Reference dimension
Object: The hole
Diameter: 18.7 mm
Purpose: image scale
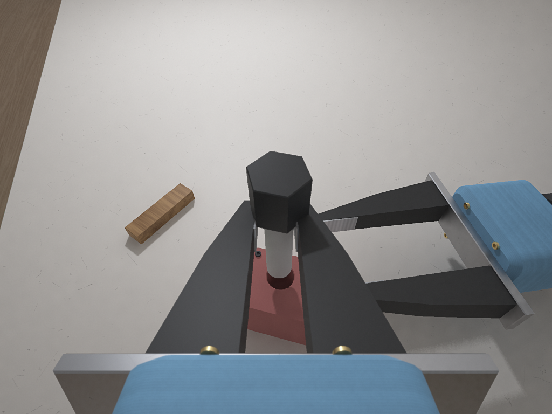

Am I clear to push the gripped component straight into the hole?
Yes. It's lined up and straight, so guide it straight in.
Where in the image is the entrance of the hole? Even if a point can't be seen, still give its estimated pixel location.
(280, 276)
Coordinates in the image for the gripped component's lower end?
(279, 268)
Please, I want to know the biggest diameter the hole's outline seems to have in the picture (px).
27 px
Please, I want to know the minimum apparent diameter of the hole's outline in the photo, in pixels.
25 px
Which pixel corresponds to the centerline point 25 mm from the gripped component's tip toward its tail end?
(279, 248)
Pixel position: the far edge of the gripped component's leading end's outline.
(279, 260)
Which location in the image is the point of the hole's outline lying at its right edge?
(294, 276)
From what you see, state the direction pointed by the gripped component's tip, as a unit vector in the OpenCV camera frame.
[0.01, 0.63, 0.78]
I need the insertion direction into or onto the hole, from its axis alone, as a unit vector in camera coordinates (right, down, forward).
[0.01, 0.63, 0.78]
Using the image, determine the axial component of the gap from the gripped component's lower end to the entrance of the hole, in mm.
9.9 mm
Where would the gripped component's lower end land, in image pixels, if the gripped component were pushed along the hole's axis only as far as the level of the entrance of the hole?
(279, 275)
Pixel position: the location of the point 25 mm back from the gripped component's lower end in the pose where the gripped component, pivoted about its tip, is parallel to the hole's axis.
(279, 248)
